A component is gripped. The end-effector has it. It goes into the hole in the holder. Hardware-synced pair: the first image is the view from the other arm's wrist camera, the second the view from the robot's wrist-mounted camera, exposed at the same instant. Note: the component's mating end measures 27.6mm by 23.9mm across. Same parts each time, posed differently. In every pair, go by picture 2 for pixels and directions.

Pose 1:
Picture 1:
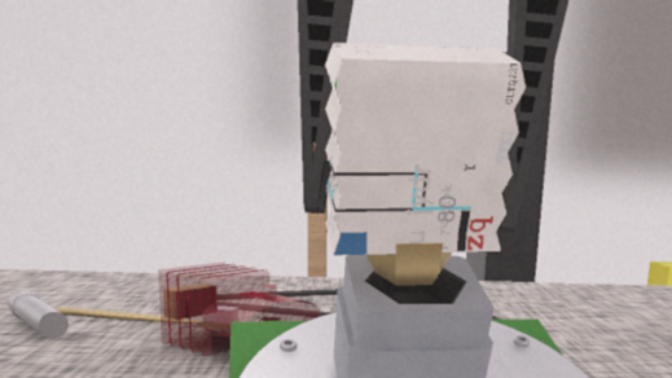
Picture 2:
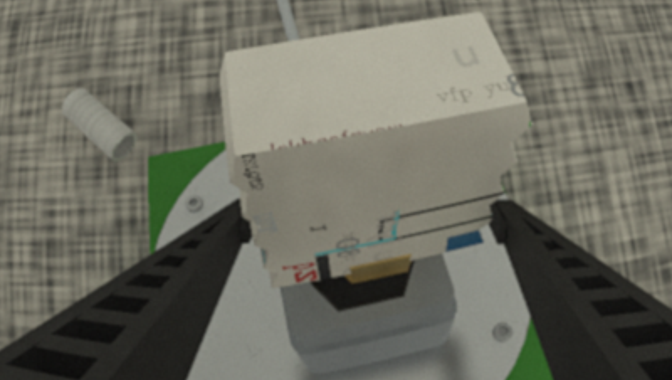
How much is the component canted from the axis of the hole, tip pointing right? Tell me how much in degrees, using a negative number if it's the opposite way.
-2.6
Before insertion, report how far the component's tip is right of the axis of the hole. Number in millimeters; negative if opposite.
3.0
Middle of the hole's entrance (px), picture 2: [358, 252]
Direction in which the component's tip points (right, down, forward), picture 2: [-0.02, 0.64, 0.77]
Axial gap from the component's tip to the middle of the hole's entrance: 3.8 mm

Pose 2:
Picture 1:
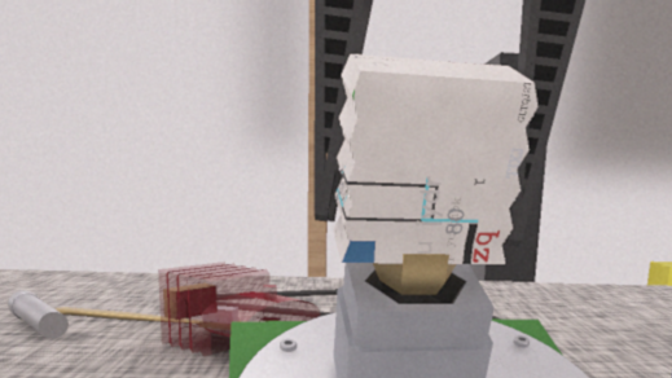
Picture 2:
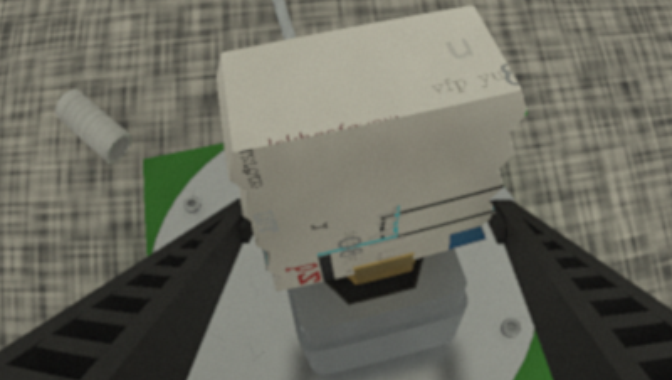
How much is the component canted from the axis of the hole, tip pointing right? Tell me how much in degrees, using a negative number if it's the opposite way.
0.0
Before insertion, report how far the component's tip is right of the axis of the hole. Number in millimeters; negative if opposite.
1.1
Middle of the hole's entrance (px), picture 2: [367, 245]
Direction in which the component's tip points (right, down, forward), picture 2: [0.00, 0.66, 0.75]
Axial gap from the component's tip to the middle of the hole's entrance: 0.1 mm

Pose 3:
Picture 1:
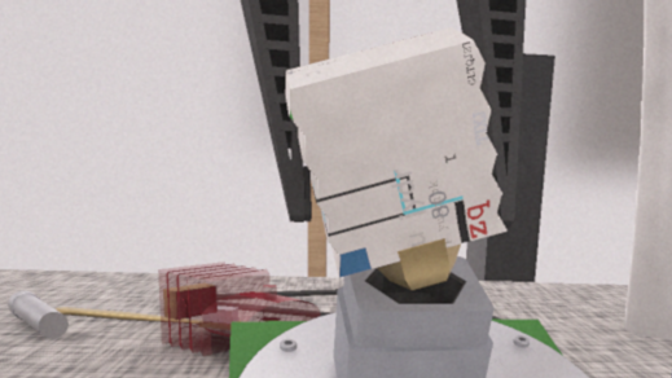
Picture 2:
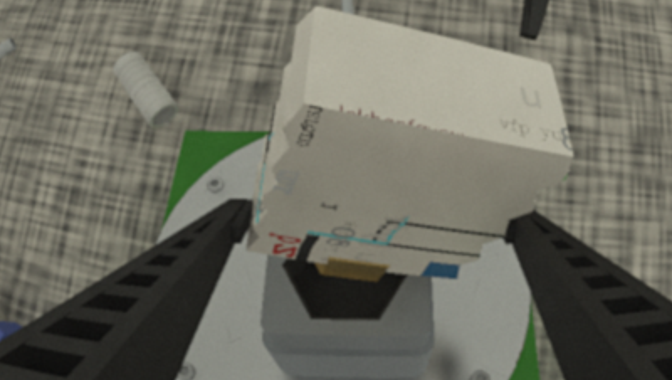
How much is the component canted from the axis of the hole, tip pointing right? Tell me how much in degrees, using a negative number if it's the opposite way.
-17.8
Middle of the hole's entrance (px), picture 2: [346, 266]
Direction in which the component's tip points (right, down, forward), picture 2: [-0.31, 0.62, 0.72]
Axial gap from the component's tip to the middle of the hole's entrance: 5.9 mm

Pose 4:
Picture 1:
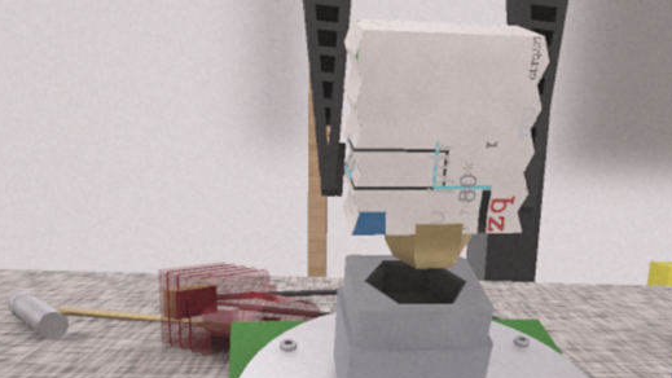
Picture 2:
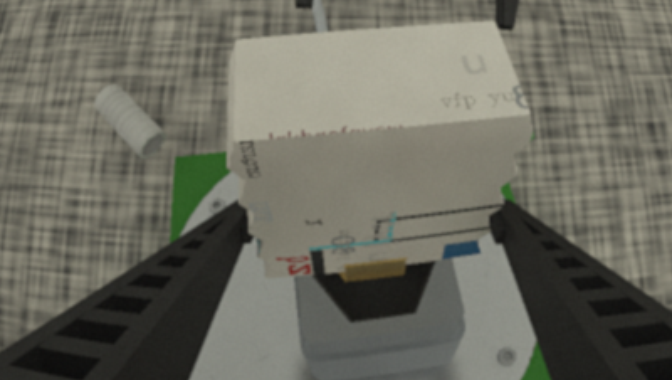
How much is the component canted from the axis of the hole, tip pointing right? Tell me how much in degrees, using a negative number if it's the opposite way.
-2.5
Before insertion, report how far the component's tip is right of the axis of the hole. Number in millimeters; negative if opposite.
-1.8
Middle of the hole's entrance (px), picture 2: [374, 267]
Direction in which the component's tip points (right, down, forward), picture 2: [-0.05, 0.64, 0.76]
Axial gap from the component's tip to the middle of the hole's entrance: 10.6 mm
